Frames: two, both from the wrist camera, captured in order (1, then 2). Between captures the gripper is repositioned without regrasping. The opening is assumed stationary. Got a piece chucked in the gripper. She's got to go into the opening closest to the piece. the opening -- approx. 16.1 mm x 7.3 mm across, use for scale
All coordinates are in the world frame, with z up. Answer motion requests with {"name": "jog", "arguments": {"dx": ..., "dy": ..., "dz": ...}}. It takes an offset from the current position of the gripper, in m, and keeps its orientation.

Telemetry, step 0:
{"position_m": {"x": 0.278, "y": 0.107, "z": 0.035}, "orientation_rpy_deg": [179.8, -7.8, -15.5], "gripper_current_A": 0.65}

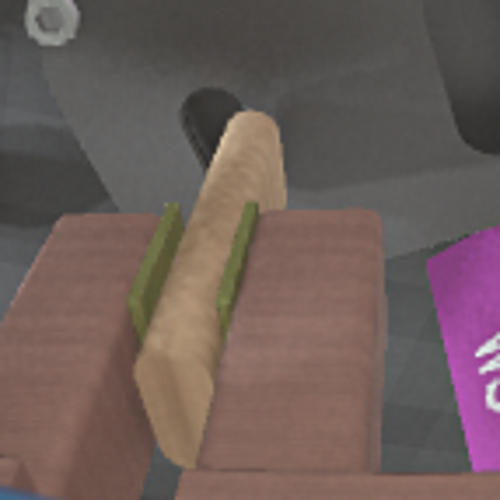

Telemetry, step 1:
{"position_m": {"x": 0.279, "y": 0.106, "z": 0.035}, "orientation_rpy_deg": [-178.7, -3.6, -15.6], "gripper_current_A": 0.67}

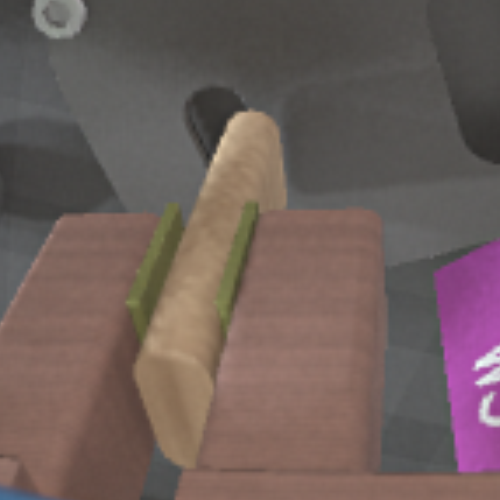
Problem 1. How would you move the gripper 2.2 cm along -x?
{"name": "jog", "arguments": {"dx": -0.022, "dy": 0.000, "dz": 0.000}}

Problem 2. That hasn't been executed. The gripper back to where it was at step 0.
{"name": "jog", "arguments": {"dx": -0.001, "dy": 0.001, "dz": 0.000}}
